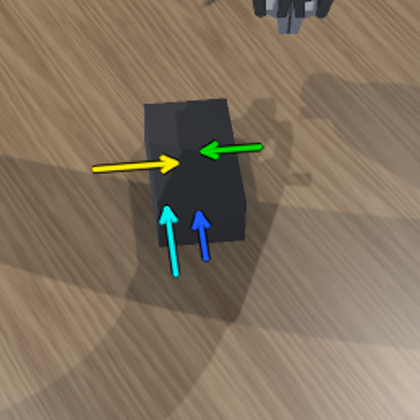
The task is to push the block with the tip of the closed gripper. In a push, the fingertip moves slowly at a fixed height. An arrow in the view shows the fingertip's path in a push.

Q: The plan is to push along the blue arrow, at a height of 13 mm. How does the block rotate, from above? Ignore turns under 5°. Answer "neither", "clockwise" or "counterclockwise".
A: neither

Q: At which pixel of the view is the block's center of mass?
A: (193, 170)

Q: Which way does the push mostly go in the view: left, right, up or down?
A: up

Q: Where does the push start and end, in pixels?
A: From (206, 258) to (198, 213)
